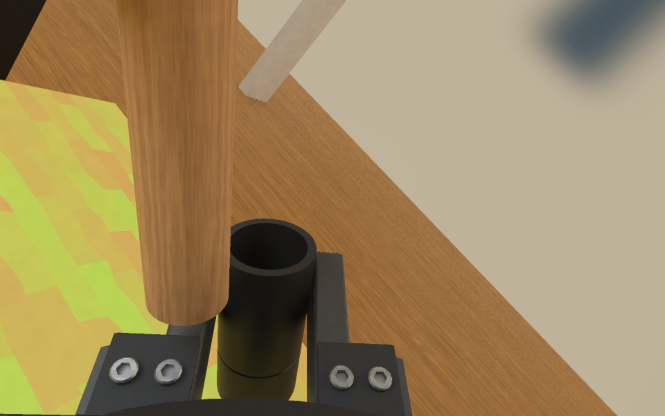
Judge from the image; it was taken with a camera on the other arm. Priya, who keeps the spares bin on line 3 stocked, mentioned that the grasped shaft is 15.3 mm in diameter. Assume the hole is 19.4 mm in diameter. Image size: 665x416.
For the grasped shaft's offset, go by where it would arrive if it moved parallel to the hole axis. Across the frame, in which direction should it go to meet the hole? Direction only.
right

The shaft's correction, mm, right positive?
16.7 mm

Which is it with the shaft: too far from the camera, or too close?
Too close to the camera, 20.3 mm.

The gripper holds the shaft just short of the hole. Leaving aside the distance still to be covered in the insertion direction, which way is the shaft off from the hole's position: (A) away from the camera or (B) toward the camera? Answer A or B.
B
